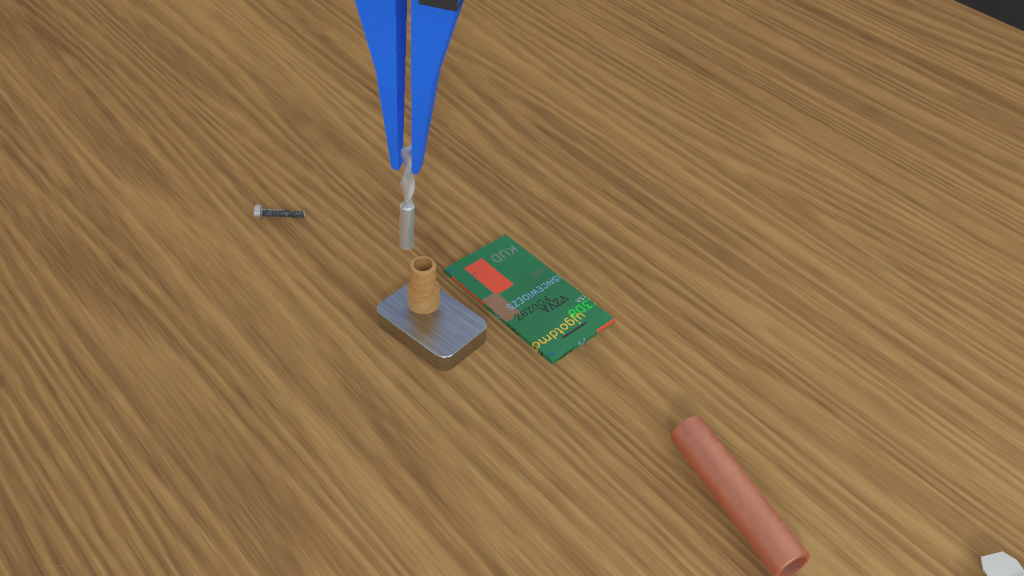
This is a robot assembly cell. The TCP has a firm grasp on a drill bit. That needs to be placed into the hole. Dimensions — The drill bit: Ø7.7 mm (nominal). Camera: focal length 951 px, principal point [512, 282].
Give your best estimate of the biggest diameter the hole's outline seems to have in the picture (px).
19
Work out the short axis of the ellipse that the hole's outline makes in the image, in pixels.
13
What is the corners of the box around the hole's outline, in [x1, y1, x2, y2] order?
[413, 257, 432, 270]
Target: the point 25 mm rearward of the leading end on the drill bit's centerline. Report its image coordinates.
[407, 211]
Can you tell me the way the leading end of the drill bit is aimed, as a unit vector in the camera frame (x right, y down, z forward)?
[-0.09, 0.71, 0.70]
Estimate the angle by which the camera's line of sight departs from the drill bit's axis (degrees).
47
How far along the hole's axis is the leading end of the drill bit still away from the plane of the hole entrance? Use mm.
1.1 mm
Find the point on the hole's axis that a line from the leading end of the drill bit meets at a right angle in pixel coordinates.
[422, 262]
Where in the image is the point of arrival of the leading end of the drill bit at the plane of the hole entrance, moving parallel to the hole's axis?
[406, 247]
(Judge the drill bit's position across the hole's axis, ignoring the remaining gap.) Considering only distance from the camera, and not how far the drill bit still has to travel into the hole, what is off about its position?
It is too far from the camera
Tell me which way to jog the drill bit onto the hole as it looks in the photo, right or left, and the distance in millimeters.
Right, 8.5 millimeters
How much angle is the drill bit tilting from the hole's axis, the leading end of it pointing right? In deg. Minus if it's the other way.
-2
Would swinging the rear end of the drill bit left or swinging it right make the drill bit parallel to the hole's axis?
Left
